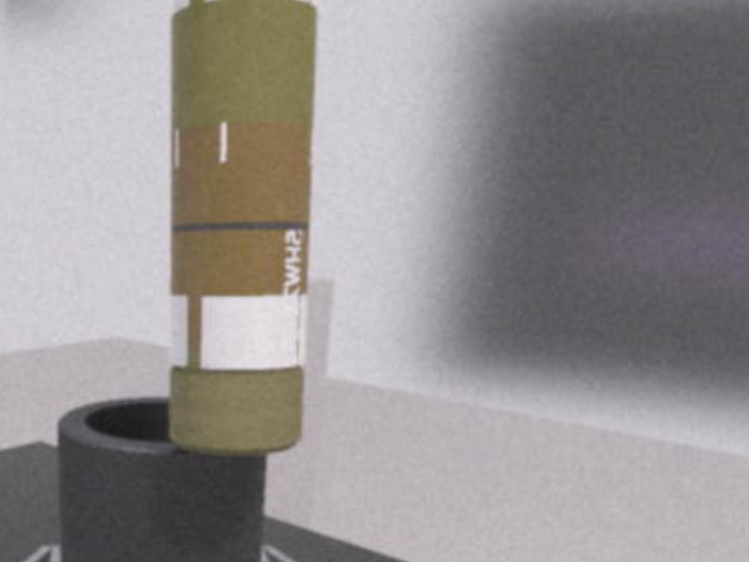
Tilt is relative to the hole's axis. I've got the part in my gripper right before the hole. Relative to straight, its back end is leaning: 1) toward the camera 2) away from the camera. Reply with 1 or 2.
2

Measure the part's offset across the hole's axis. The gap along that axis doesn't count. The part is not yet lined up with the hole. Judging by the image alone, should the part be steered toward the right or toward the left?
Toward the left

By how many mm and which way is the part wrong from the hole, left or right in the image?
10.4 mm right

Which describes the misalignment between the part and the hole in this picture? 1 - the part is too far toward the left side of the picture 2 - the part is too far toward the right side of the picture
2

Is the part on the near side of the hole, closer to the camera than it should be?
Yes

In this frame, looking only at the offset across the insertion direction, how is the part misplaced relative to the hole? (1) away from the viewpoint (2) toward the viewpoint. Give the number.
2
